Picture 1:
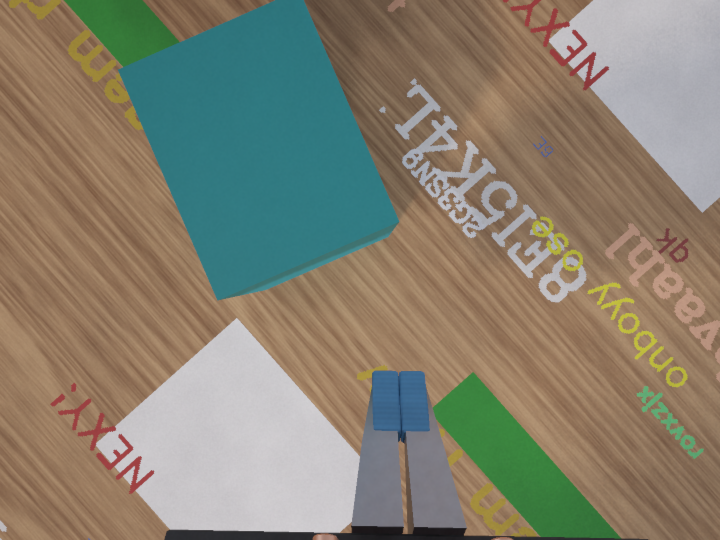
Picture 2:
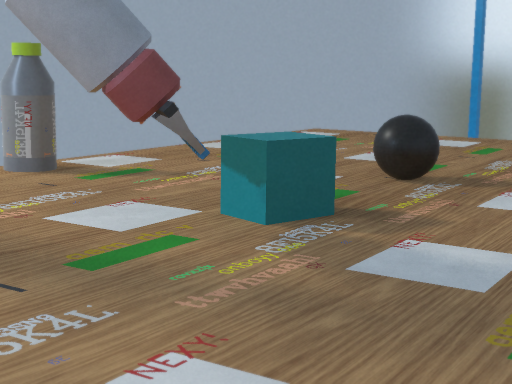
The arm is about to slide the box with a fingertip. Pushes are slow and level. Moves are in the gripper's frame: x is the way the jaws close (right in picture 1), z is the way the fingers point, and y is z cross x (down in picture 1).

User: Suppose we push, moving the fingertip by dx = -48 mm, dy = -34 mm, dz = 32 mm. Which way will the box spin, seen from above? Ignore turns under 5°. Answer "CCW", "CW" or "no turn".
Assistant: CW

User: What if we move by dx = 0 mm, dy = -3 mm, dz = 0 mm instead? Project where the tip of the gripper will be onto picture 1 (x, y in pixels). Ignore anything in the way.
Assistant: (398, 370)

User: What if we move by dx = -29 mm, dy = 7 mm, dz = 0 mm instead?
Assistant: (302, 389)

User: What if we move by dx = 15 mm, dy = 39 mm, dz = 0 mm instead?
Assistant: (433, 441)

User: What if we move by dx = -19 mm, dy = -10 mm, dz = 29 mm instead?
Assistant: (336, 282)

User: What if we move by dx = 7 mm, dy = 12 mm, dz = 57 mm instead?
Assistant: (407, 273)

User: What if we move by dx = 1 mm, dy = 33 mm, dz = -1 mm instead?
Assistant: (394, 434)
